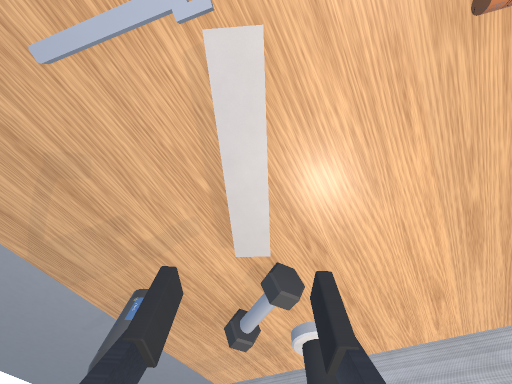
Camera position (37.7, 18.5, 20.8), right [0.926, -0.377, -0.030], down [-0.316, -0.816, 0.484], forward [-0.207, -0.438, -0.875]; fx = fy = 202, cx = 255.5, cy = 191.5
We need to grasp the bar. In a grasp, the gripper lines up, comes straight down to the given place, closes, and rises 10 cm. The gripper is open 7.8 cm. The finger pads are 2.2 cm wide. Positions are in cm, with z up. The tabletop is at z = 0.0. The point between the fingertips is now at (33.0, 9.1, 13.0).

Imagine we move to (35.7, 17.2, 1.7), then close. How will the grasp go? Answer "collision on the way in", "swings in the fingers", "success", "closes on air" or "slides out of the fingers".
success

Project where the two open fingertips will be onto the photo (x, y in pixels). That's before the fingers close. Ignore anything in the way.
(203, 105) and (292, 106)

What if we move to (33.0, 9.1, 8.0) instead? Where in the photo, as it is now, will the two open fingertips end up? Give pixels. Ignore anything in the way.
(202, 227) and (299, 230)

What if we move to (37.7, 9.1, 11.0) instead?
(255, 236) and (380, 240)

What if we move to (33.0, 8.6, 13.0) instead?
(185, 286) and (314, 290)

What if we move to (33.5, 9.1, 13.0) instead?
(188, 278) and (321, 283)

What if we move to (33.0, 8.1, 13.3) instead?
(188, 295) and (317, 300)

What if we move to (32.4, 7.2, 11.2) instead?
(197, 277) and (306, 281)

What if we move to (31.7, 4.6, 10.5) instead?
(209, 292) and (305, 295)
